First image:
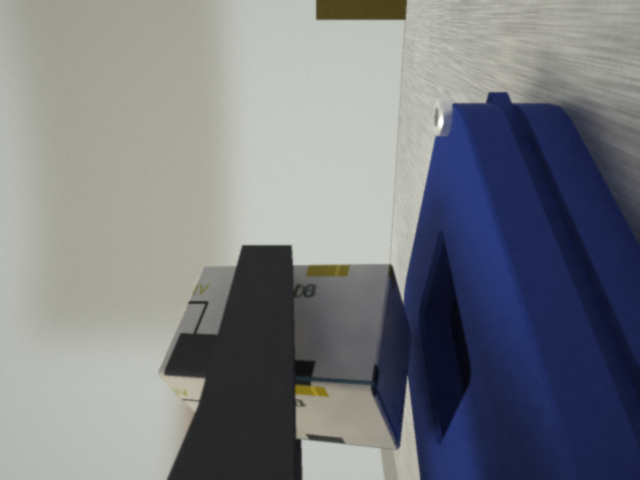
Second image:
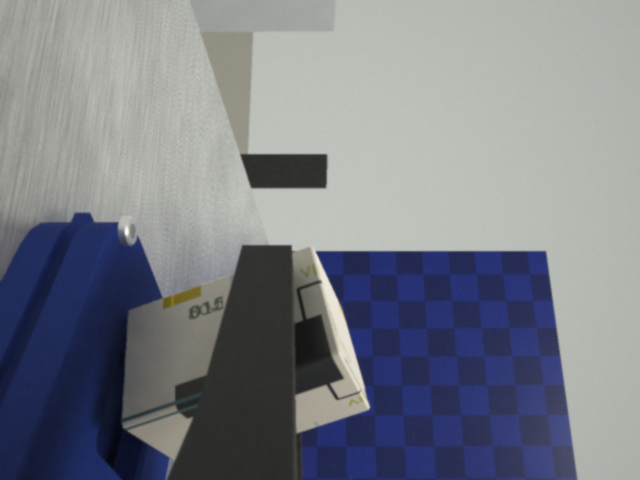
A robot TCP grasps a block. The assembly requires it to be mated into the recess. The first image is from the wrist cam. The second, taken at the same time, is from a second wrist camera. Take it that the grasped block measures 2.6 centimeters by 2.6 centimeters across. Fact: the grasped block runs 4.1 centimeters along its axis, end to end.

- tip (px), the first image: (396, 357)
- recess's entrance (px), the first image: (439, 338)
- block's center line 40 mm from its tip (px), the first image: (211, 348)
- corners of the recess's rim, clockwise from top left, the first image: (441, 230), (470, 372), (437, 443), (418, 316)
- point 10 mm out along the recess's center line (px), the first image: (383, 338)
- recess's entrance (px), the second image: (134, 406)
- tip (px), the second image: (158, 390)
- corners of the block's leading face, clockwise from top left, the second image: (127, 307), (185, 363), (188, 471), (119, 428)
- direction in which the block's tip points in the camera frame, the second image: [-0.94, 0.33, 0.07]
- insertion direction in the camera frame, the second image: [-1.00, 0.00, 0.00]
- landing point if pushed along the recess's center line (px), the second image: (125, 390)
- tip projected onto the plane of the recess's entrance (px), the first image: (432, 357)
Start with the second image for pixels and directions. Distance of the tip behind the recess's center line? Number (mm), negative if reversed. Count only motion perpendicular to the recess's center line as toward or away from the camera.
-7
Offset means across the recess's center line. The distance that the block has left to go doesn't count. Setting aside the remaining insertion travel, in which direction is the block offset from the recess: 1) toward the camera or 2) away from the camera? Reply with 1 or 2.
1
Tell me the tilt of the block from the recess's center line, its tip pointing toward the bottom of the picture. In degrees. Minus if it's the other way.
+17
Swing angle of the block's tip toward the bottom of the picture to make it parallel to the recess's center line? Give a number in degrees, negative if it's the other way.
-17
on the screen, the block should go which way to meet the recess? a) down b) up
a
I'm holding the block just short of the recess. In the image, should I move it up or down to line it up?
down
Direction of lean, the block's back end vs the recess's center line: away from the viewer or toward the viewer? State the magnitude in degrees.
toward, 10°
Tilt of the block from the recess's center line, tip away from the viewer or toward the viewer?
away
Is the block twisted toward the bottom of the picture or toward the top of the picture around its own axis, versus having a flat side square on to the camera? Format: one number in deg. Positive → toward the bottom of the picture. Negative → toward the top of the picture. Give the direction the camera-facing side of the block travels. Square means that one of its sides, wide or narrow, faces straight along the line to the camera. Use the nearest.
-32
